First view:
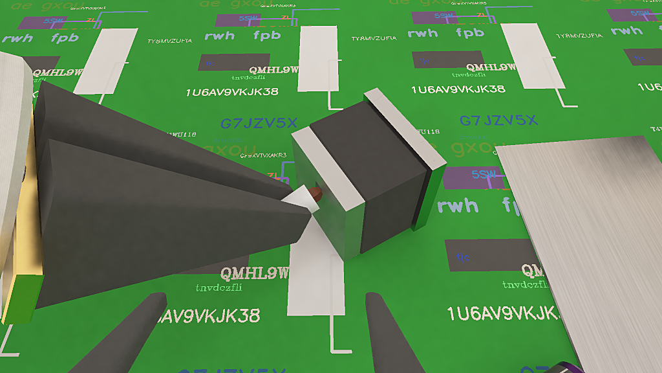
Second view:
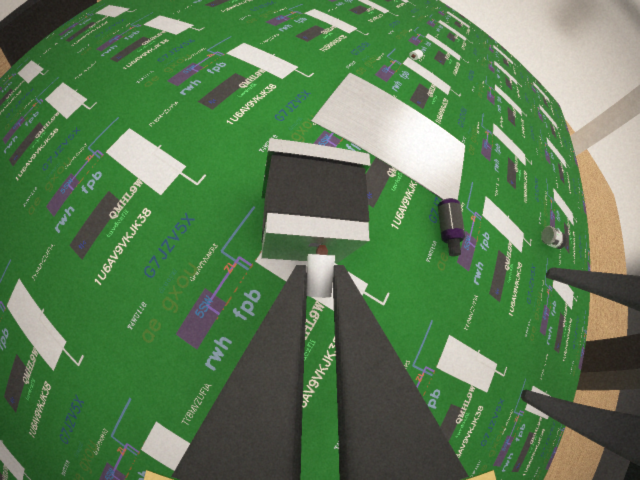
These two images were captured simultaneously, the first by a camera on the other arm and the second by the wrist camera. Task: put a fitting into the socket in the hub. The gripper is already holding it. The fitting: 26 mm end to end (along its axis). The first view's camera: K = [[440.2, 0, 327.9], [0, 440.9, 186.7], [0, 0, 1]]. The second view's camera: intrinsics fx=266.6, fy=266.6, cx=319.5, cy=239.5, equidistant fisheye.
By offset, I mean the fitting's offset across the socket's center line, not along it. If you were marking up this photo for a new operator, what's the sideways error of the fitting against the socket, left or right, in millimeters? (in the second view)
Right, 3.6 mm
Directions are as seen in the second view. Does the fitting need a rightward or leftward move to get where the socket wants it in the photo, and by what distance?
Leftward, 3.6 mm
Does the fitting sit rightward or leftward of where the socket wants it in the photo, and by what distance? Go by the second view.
Rightward, 3.6 mm
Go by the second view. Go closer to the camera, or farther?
Farther.
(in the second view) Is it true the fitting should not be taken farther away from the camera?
No
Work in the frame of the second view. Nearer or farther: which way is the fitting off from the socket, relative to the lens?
Nearer
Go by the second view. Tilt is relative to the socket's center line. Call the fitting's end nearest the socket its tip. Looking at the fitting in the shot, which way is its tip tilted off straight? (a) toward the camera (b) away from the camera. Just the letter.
a
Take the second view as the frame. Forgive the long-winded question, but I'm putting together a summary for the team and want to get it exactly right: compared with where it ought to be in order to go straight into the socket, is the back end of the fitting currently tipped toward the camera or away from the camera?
Away
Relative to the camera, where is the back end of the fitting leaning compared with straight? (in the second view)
Away from the camera
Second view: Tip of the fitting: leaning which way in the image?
Right
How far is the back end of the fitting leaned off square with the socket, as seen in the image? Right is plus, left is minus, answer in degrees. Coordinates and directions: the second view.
-3.9°
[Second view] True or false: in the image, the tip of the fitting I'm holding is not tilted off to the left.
True
